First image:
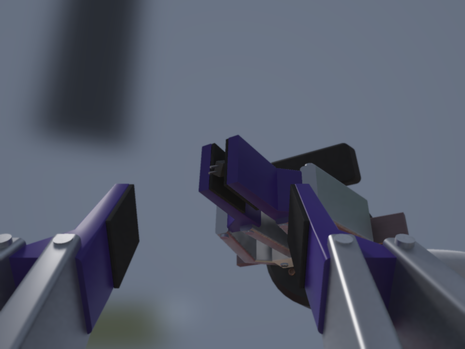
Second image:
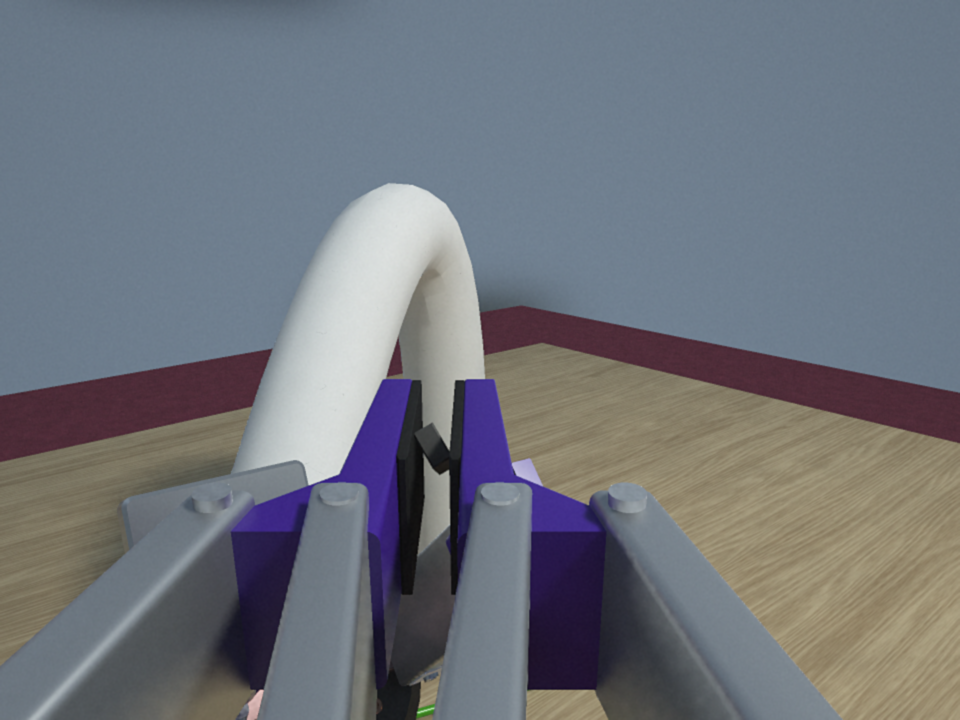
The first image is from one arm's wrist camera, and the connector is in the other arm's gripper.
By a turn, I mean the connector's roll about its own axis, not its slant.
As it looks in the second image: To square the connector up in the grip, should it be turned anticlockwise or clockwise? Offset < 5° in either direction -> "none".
Clockwise

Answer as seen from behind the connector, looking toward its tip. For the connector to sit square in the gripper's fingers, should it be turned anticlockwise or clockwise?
Clockwise

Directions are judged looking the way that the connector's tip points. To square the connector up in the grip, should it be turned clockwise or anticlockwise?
Clockwise
